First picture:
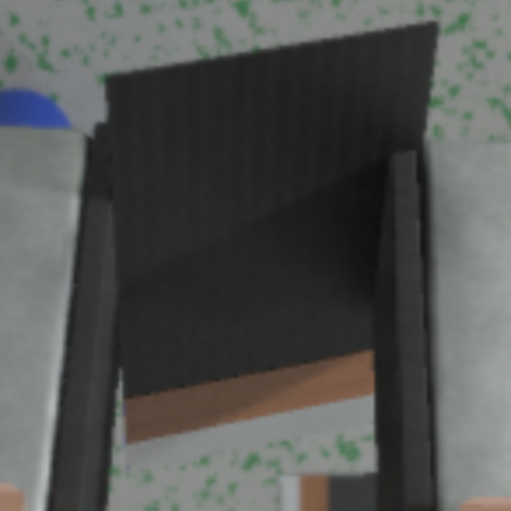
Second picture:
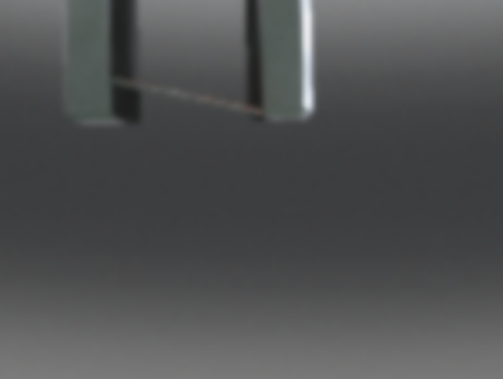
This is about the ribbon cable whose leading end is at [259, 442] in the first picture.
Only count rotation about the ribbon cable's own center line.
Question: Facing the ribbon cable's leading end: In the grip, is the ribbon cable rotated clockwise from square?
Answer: yes
